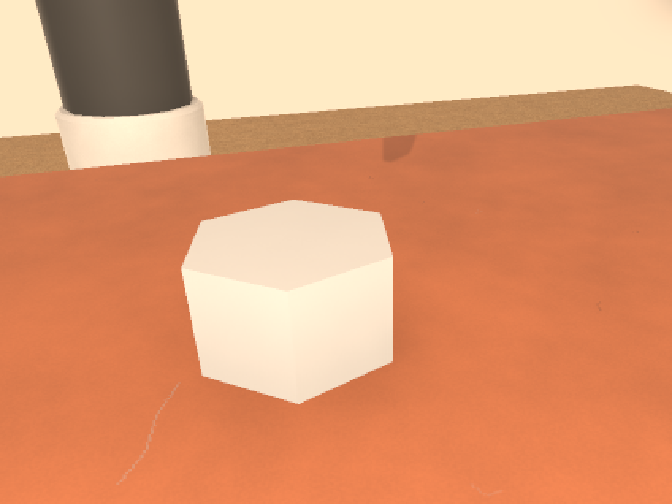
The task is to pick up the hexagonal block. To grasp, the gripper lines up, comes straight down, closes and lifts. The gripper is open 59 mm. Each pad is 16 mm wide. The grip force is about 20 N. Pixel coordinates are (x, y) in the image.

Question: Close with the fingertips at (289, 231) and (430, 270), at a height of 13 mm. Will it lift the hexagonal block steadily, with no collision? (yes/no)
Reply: no
